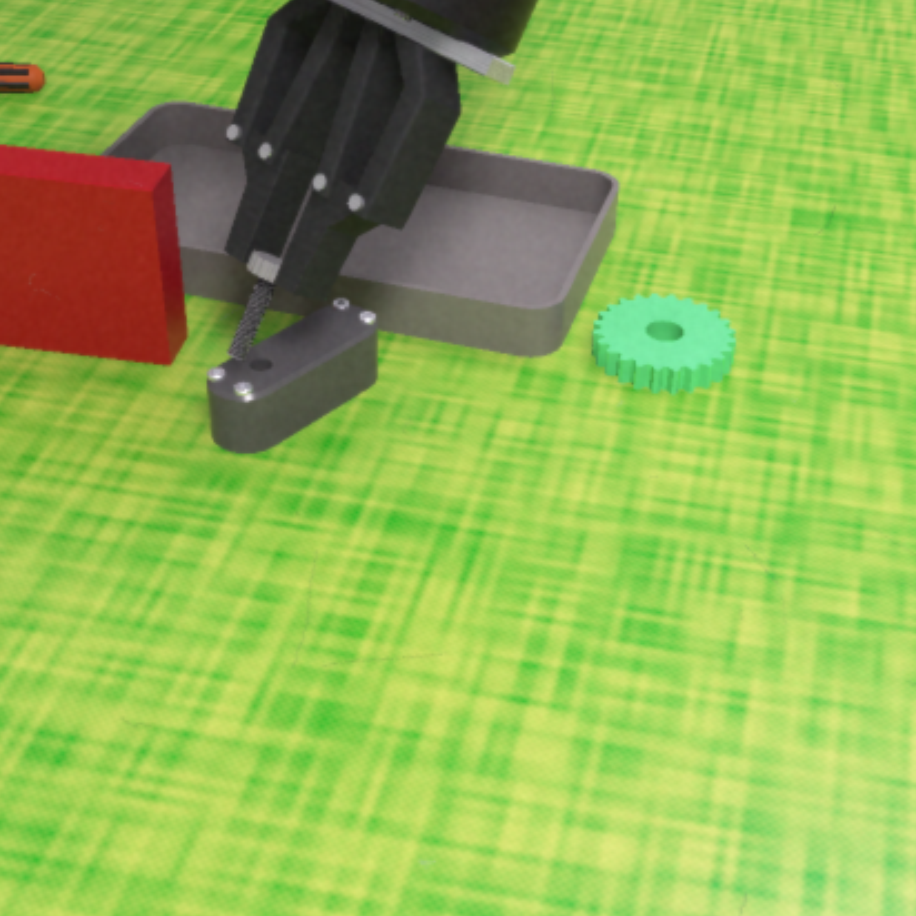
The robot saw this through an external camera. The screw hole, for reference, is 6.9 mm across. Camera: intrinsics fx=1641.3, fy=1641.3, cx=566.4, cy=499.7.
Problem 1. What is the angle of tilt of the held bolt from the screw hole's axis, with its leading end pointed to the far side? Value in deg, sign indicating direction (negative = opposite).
-19

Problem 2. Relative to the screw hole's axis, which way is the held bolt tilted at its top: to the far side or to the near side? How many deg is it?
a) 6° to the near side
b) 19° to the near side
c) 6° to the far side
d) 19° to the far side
d

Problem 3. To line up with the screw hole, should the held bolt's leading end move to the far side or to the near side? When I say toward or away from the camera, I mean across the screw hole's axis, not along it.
Far side

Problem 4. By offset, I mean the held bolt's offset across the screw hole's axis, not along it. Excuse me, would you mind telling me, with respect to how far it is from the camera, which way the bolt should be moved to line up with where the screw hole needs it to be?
Farther from the camera

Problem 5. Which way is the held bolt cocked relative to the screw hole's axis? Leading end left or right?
Left

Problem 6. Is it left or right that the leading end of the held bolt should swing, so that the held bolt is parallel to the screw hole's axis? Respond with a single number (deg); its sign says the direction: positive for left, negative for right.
-26

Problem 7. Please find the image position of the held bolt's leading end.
[235, 356]

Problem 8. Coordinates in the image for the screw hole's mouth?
[260, 364]

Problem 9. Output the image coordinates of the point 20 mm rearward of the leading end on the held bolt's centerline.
[261, 295]

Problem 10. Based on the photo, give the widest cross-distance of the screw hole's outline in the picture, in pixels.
23

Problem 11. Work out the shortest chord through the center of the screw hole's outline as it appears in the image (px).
12

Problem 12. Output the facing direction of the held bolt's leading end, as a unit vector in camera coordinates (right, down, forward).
[-0.42, 0.88, 0.22]

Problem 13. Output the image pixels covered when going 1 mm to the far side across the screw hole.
1.8

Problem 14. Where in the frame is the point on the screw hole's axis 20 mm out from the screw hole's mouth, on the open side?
[257, 308]

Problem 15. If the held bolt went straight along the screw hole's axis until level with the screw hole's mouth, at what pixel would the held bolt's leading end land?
[237, 375]
